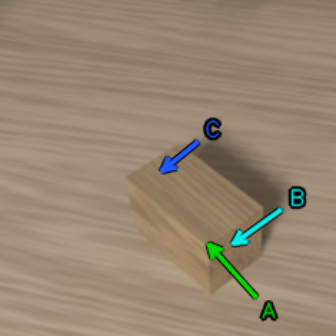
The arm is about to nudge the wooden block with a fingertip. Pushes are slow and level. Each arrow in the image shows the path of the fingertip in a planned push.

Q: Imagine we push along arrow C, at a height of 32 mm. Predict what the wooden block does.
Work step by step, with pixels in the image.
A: The push goes from (197, 142) to (162, 170).
In the image, it goes mostly left.
The center of mass is at (194, 217). Projected to the push's height, it's at (193, 209).
The push's line passes above the center of mass.
Pushing left, above the center of mass, turns it counterclockwise.
Answer: It slides, and turns counterclockwise by about 15° (seen from above).
